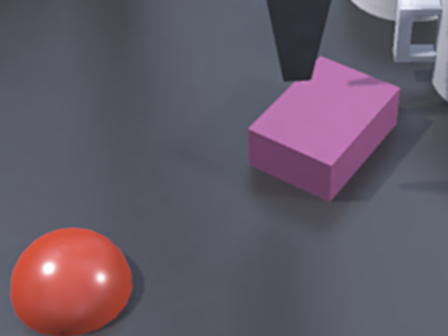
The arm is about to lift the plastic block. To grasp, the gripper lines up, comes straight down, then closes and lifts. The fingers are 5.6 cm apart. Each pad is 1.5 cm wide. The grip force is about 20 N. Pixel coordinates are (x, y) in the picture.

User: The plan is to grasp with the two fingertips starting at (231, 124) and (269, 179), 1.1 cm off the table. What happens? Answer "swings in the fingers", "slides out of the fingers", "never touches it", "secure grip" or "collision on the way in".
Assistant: slides out of the fingers
